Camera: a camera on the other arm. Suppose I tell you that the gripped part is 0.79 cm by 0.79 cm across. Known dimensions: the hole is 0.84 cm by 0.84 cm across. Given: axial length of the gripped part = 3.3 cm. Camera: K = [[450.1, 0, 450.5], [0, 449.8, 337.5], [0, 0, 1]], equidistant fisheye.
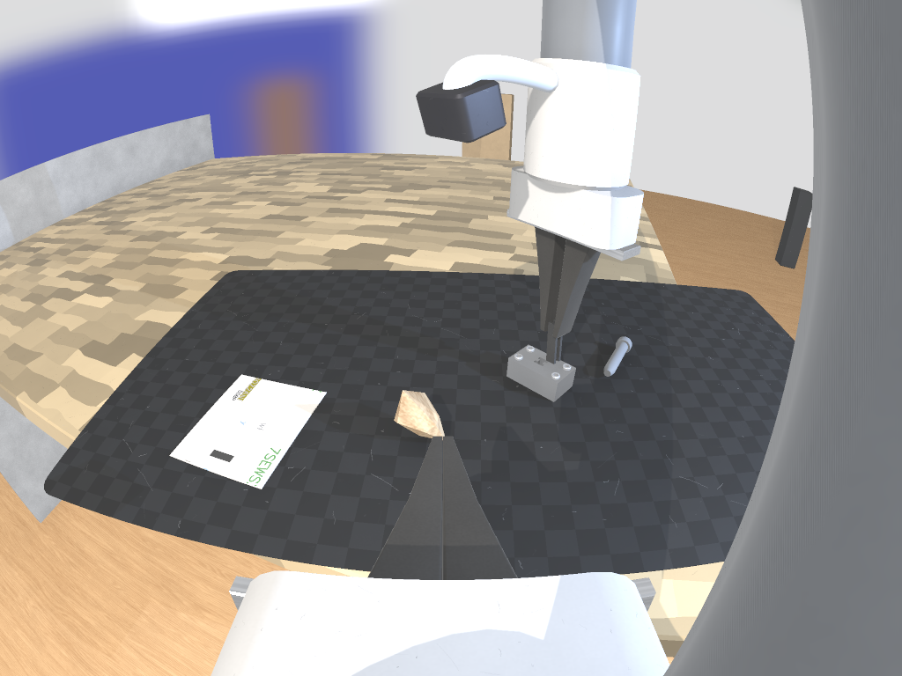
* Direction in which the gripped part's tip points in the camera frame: [0.05, 0.87, 0.49]
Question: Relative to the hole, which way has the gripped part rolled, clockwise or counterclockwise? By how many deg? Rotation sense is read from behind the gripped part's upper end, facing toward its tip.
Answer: Unclear from this view: somewhere between 20° clockwise and 20° counterclockwise. I'd look again from closer, or from another side.
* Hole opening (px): x=541, y=361
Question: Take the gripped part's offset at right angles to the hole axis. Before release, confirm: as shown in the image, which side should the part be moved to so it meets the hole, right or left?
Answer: Left
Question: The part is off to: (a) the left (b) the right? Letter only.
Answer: b
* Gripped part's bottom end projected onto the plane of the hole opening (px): x=552, y=362
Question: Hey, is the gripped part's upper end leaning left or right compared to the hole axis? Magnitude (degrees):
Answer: Left, 5°
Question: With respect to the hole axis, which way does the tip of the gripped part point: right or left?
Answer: Right
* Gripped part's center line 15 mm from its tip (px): x=554, y=343
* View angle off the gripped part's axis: 58°
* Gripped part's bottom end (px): x=553, y=360
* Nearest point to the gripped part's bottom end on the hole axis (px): x=541, y=359
